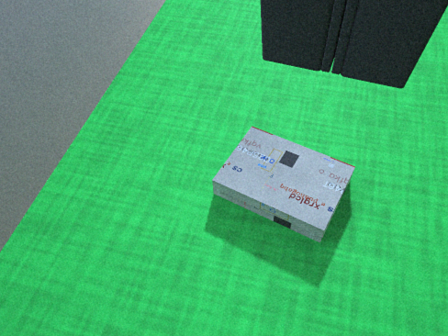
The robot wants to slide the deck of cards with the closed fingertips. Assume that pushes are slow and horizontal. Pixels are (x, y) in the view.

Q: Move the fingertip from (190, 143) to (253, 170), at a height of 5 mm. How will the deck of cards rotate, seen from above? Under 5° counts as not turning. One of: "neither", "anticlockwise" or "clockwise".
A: neither
